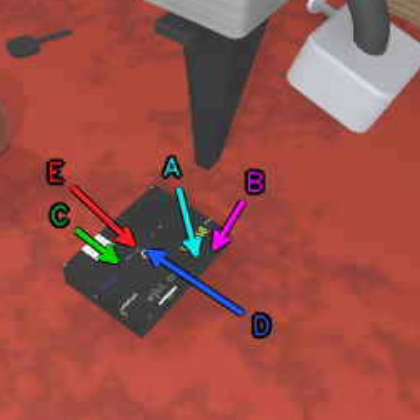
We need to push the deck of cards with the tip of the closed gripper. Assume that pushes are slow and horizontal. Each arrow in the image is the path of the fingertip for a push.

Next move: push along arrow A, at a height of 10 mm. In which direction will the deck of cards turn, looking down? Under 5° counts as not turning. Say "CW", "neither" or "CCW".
CW
